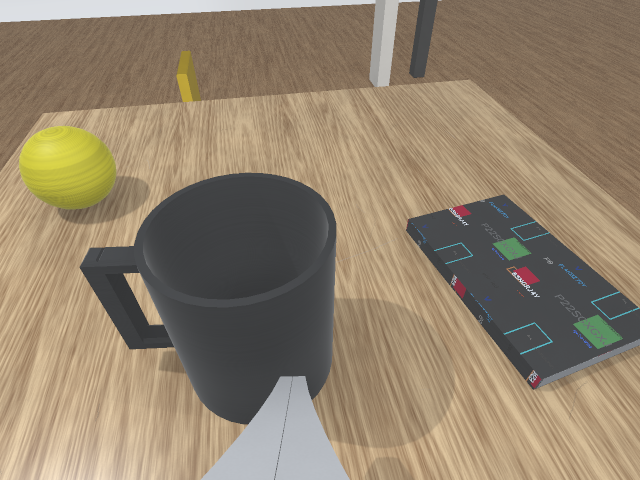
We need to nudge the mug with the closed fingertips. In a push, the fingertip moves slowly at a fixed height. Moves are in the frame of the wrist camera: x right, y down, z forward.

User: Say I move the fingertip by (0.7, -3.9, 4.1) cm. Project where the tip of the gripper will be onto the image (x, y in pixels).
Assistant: (313, 282)

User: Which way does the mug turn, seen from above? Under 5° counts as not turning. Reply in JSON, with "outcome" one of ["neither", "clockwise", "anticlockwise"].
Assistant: {"outcome": "anticlockwise"}

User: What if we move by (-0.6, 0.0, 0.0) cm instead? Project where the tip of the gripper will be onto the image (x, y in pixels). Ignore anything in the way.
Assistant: (276, 392)

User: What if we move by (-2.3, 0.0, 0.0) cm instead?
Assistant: (234, 392)

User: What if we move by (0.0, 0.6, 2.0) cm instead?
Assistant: (295, 388)

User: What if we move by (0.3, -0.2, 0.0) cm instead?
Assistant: (300, 386)

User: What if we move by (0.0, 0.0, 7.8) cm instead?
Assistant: (302, 341)

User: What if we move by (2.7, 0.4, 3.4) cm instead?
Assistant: (354, 373)
